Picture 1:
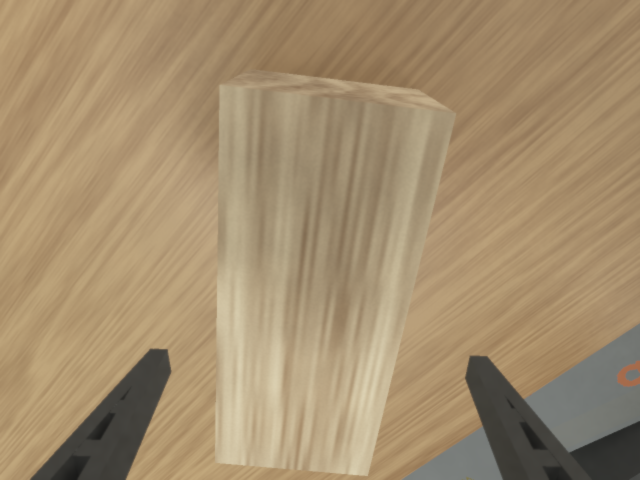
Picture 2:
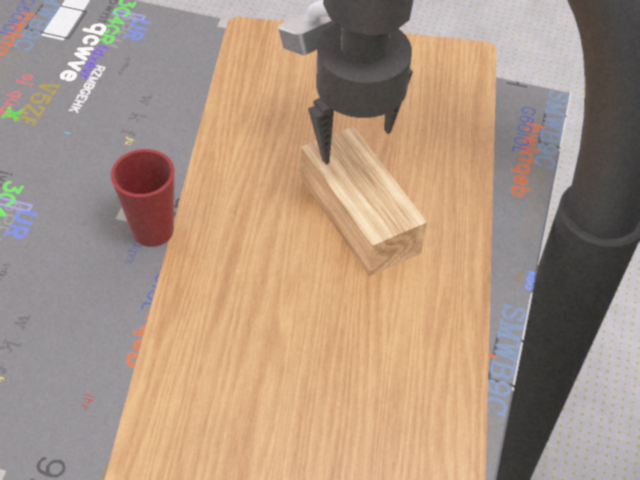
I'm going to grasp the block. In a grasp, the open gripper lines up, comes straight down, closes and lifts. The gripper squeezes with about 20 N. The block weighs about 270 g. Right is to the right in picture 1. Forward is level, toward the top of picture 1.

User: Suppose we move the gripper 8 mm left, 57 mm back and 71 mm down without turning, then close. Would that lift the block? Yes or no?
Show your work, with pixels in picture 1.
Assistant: Open fingertips: [223, 351] and [383, 354]
Their height above the table: 18 mm
Way in: clear.
The fingers overlap it by 33 mm from their tips.
Width at the pads: 62 mm
Once gripped, the pads press on it about 5° from head-on.
Weight: about 270 g
Center of mass: [312, 283], 41 mm horizontally from the middle of where it's gripped
The pads can hold that.
Answer: Yes

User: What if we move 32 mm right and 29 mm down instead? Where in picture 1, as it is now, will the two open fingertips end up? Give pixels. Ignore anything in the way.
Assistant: [310, 294] and [548, 299]

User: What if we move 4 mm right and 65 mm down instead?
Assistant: [238, 240] and [427, 244]
